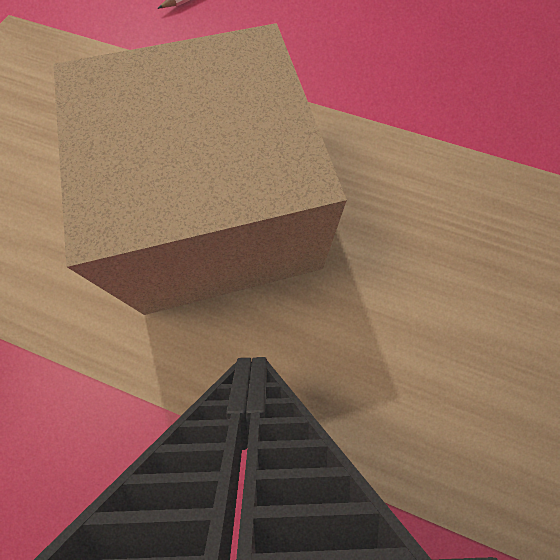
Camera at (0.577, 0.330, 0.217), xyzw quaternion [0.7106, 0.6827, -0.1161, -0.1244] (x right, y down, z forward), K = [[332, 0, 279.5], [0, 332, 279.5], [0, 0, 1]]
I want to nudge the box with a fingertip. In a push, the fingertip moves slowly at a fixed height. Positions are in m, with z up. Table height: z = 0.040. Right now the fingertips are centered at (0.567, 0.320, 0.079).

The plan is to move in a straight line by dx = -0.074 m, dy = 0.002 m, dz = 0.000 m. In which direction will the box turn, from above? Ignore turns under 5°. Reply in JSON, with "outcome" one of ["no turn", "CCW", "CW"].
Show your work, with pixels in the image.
The push goes from (252, 372) to (255, 211).
In the image, it goes mostly up.
The center of mass is at (205, 179). Projected to the push's height, it's at (203, 175).
The push's line passes right of the center of mass.
Pushing up, right of the center of mass, turns it counterclockwise.
Answer: {"outcome": "CCW"}

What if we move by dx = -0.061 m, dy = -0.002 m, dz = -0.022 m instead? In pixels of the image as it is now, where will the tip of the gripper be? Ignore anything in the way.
(250, 256)

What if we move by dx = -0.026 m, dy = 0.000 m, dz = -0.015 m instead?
(254, 318)
